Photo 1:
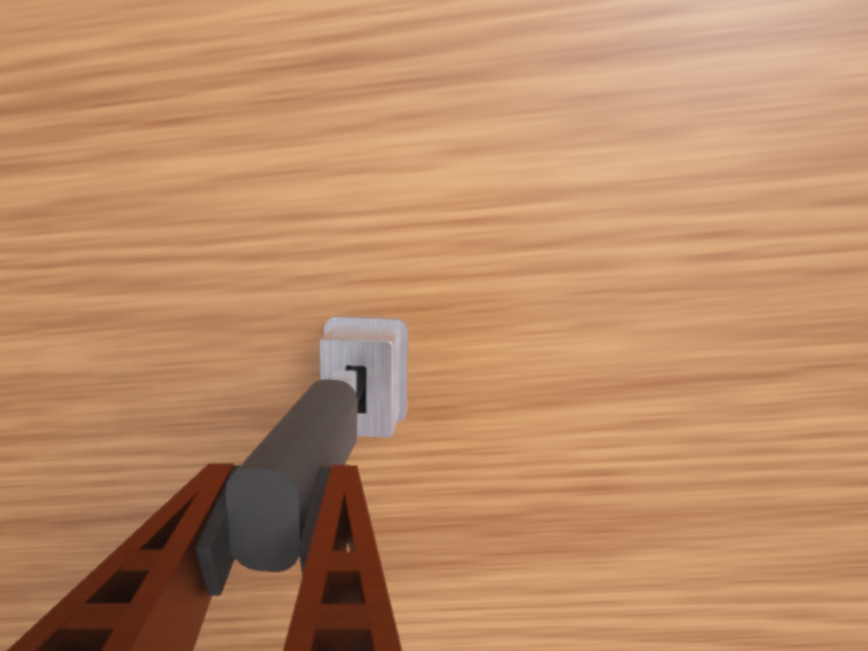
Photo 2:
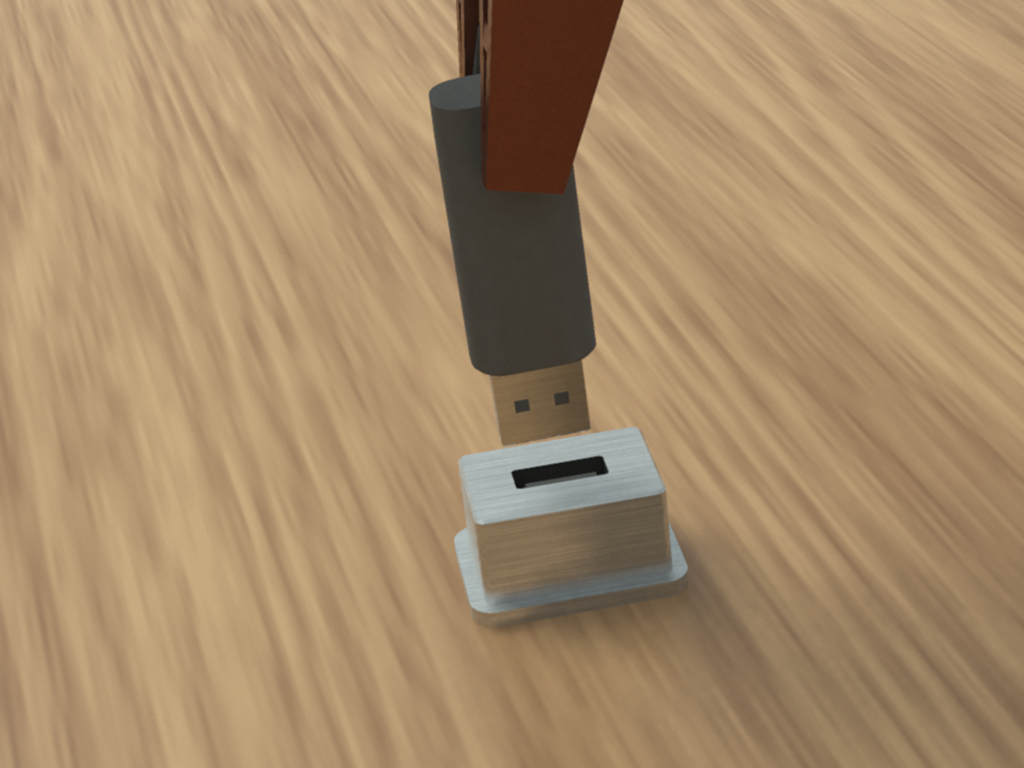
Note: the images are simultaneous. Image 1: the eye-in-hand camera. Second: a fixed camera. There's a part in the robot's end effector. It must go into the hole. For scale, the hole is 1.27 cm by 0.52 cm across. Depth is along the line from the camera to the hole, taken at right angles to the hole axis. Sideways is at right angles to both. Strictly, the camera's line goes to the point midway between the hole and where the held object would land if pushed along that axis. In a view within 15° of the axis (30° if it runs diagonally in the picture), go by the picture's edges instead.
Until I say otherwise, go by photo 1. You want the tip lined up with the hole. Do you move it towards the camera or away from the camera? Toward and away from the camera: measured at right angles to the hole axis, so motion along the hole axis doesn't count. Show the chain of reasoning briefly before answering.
Photo 1: tip at [346, 395], hole at [356, 389]
Photo 2: tip at [544, 430], hole at [559, 472]
Let g be the gap along the axis, d the offset away from photo 1's camera, and s the offset to the right in photo 1
s ≈ -1.4 mm
In photo 1 it looks 2.1 mm out along the axis: 0.42 g + 0.91 d + 0.01 s = 2.1
In photo 2 it looks 5.6 mm out along the axis: 0.86 g - 0.18 d + 0.48 s = 5.6
Solving: g = 7.1 mm, d = -1.0 mm
So: away
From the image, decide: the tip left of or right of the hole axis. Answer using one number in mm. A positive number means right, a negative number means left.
-1.4
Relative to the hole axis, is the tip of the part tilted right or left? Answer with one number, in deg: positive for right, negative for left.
2
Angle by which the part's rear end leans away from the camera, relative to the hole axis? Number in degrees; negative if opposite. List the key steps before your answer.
Tip at [346, 395]
30 mm back along its center line: [306, 456]
If it were straight, that would be at [308, 461]
The difference has a component of 2.9 px towards the camera
At about 5.02 px/mm, that's 2.9 / 5.02 = 0.6 mm
Its rear end leans asin(0.6 / 30) = 1° that way, so its tip points away from the camera
So: -1
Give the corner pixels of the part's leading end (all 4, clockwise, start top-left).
[336, 369], [356, 371], [356, 419], [337, 418]
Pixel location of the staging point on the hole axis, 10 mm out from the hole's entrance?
[347, 406]
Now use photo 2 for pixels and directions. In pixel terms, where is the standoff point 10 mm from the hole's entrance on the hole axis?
[552, 407]
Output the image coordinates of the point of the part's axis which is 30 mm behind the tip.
[515, 228]
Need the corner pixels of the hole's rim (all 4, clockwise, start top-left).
[510, 470], [602, 454], [609, 473], [516, 489]
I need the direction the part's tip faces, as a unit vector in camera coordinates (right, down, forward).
[0.13, 0.86, 0.50]
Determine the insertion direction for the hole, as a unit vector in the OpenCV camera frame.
[0.10, 0.87, 0.48]
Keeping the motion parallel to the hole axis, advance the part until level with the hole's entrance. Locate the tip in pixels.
[549, 476]
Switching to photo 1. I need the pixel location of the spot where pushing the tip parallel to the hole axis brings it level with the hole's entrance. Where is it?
[353, 383]
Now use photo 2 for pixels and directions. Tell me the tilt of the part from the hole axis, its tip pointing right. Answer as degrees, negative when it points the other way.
2
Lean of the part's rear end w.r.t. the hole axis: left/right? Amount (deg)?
left, 2°
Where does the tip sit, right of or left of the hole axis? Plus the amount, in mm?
left, 1.4 mm
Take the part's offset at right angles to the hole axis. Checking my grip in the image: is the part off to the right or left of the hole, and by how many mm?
Left, 1.4 mm
